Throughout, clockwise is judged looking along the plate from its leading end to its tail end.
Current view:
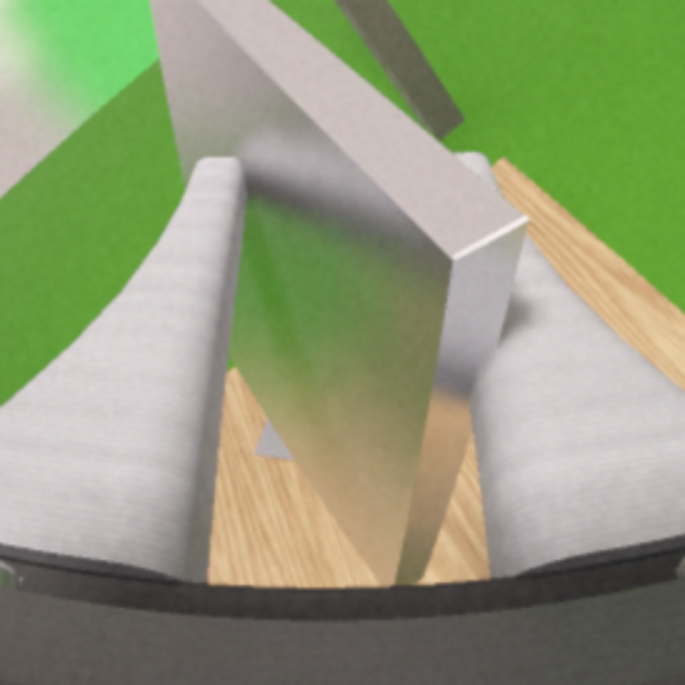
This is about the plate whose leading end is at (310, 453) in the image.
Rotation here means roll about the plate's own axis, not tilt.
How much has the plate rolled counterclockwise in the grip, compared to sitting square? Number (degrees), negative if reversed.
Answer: -31
